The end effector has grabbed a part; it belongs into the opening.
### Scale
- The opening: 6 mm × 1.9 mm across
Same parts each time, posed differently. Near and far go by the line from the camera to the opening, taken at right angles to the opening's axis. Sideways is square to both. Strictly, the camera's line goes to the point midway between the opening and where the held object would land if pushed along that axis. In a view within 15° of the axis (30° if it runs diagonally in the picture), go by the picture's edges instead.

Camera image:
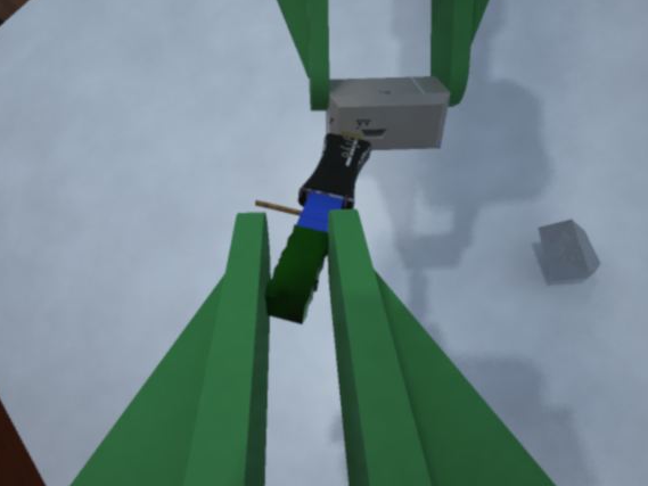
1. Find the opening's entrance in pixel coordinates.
(374, 133)
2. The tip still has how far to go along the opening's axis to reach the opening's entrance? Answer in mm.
1.3 mm

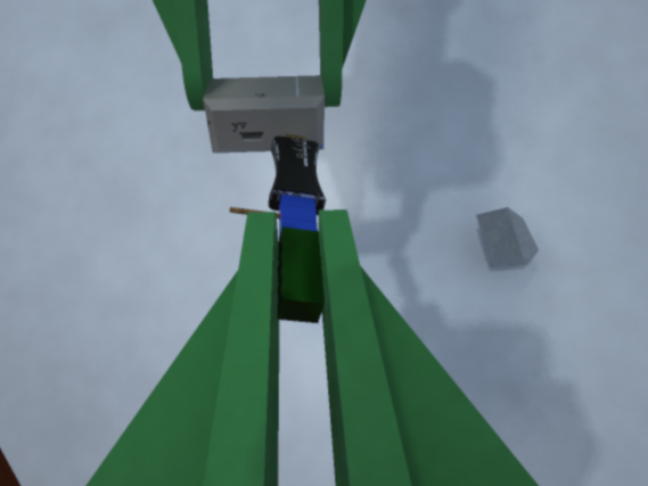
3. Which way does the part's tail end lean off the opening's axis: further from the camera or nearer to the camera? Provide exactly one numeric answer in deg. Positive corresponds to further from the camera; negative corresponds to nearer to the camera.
0.0
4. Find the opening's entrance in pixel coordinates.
(252, 136)
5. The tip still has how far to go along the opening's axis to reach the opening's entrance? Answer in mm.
0.2 mm

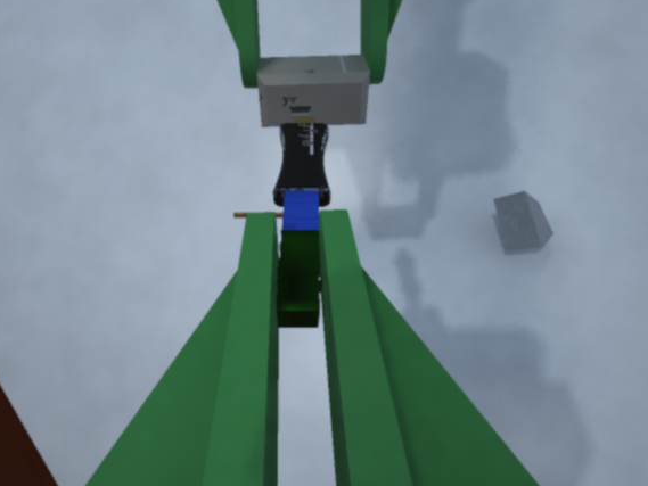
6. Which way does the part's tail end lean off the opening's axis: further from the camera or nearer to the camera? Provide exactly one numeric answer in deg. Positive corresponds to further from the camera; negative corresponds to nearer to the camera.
6.5
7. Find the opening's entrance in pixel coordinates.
(300, 110)
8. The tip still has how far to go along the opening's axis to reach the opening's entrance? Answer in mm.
11.8 mm

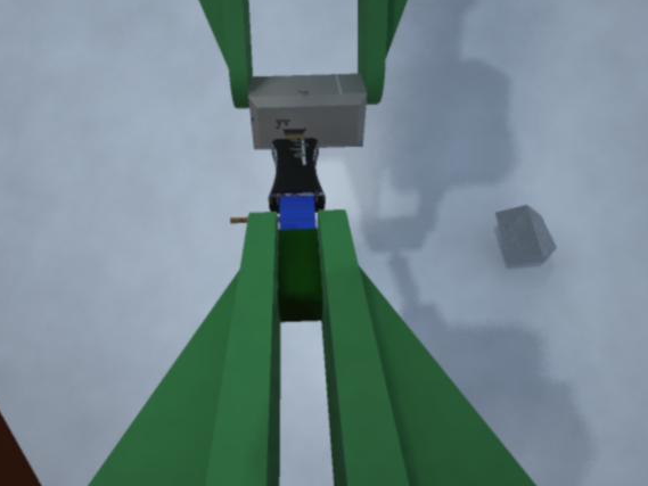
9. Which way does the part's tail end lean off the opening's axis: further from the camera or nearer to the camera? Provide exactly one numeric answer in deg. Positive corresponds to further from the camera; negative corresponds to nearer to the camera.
0.0
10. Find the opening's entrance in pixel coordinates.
(294, 133)
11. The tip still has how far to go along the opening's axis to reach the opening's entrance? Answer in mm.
2.4 mm

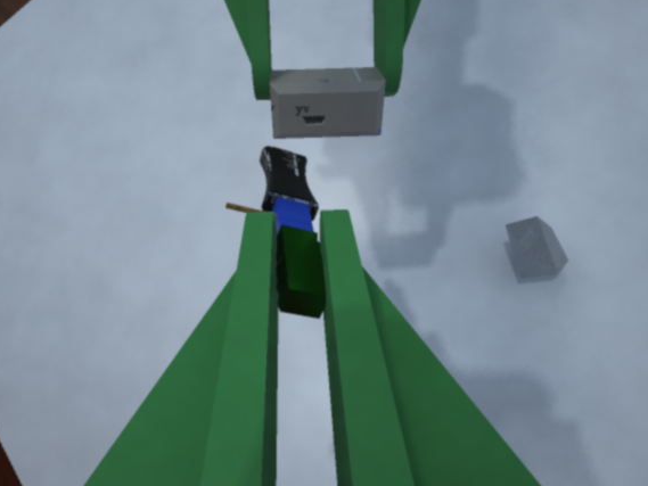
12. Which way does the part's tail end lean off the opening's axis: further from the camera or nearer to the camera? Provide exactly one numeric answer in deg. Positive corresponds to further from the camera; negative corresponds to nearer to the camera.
0.3
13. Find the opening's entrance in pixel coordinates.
(314, 120)
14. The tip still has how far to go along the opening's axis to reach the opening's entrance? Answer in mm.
5.9 mm

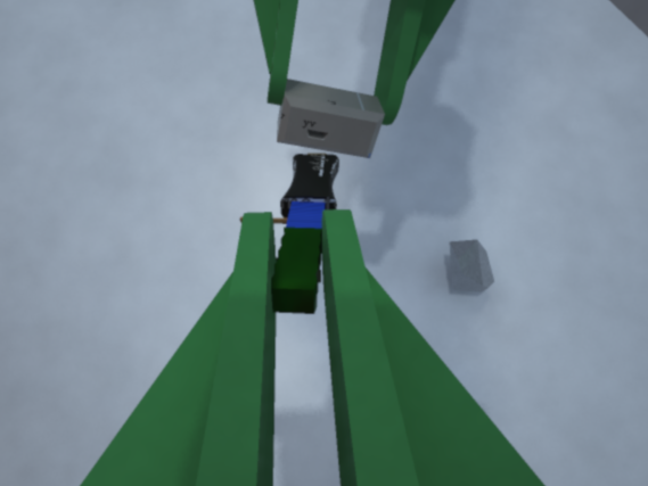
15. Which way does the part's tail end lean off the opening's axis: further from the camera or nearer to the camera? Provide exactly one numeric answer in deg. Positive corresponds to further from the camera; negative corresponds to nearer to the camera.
-6.7
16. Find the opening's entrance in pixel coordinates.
(317, 134)
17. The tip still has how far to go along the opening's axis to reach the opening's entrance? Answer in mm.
17.1 mm

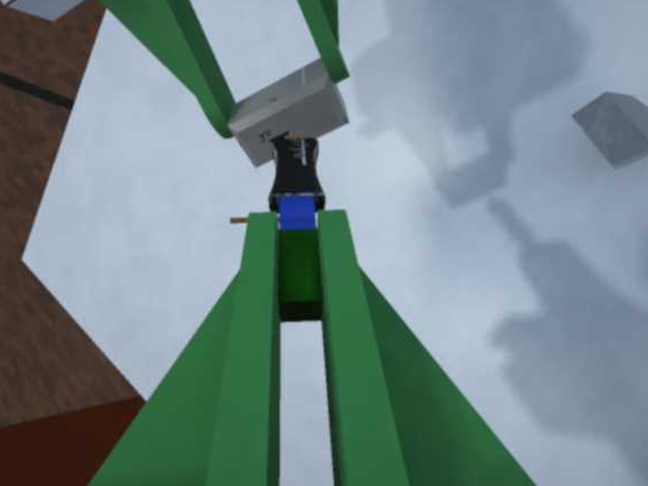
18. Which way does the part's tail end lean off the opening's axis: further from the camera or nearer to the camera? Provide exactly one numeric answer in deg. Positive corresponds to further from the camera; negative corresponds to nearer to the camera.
0.0
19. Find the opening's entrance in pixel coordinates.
(280, 139)
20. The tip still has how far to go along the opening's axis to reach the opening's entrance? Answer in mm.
6.2 mm

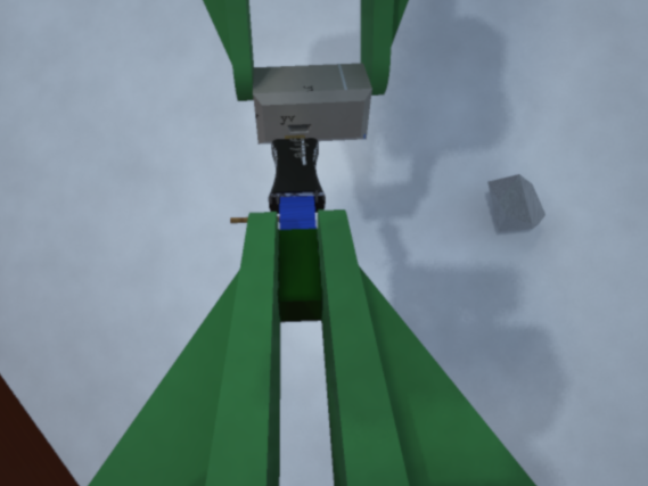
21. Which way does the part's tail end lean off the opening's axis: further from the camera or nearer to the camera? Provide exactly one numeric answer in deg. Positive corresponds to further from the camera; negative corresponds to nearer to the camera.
-6.8
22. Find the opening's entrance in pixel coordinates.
(299, 128)
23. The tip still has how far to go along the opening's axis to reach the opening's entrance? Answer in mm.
3.4 mm
